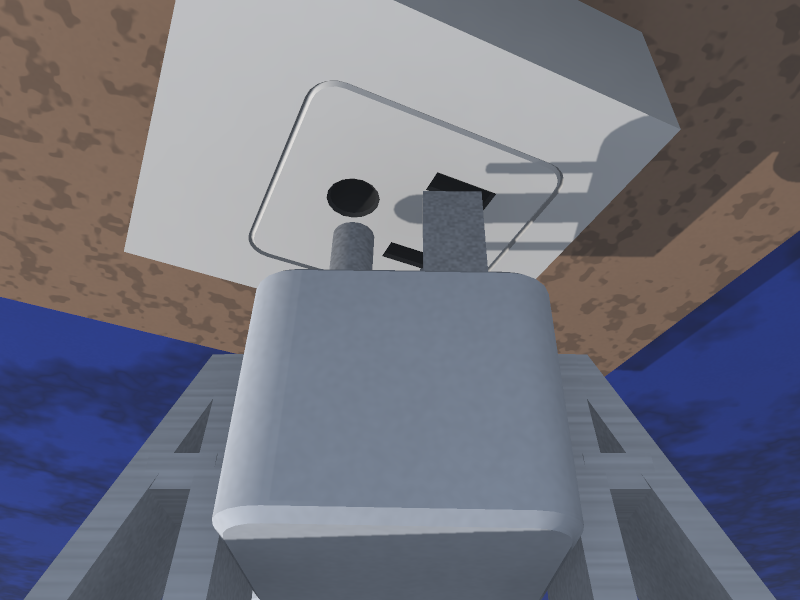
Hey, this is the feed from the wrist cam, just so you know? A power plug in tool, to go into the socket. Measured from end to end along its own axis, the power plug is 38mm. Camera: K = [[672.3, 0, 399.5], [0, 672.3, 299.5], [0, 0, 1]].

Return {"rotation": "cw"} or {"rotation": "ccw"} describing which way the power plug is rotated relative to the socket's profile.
{"rotation": "ccw"}
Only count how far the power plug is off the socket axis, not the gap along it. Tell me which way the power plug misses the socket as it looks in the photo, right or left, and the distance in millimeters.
Right, 1 millimeter
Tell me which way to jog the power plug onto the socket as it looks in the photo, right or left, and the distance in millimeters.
Left, 1 millimeter
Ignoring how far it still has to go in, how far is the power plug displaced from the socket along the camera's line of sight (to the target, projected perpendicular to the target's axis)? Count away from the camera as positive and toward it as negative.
-1 mm
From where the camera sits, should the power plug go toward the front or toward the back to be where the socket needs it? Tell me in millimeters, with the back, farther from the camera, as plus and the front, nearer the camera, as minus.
+1 mm
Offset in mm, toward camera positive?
1 mm
